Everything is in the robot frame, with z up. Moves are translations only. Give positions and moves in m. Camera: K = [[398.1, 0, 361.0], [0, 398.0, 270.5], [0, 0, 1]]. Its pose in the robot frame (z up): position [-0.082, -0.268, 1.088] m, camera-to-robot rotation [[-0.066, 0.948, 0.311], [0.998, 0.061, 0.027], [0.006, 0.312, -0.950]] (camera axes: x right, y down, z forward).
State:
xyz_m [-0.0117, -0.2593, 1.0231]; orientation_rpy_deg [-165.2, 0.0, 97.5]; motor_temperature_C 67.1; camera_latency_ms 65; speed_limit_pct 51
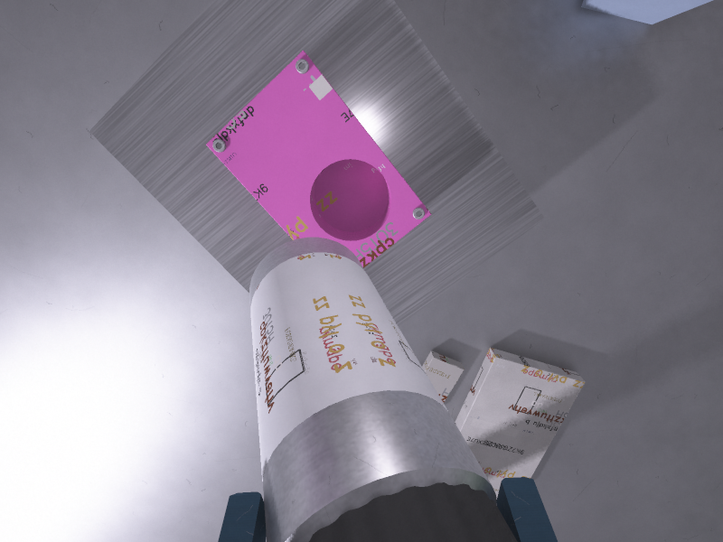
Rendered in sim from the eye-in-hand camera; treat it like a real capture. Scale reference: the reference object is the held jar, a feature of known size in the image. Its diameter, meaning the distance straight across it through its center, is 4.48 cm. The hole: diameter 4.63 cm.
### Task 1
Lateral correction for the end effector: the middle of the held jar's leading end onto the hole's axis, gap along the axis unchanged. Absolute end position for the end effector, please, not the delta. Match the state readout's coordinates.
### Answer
[-0.0343, -0.2457, 1.0231]
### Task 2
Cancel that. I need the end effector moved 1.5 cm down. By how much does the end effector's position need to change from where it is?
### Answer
[0.0000, 0.0000, -0.0150]
